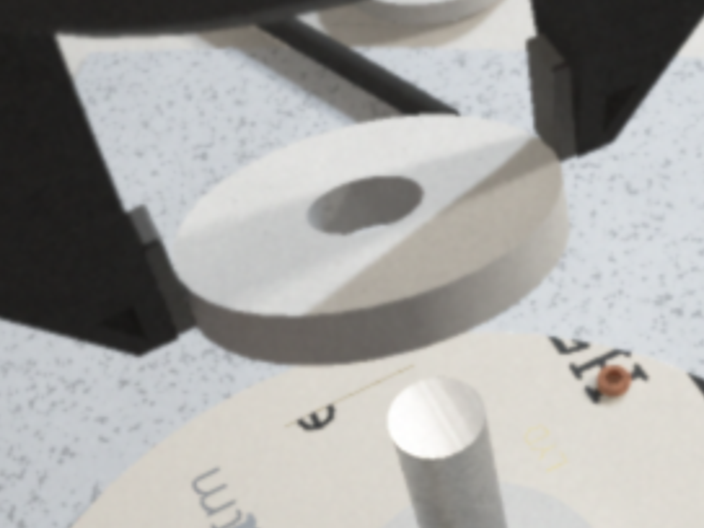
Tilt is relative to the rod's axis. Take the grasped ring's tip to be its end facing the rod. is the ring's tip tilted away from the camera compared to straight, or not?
no

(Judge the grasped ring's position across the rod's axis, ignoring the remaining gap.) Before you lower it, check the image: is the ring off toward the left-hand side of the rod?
Yes

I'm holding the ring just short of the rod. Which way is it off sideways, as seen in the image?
Left.
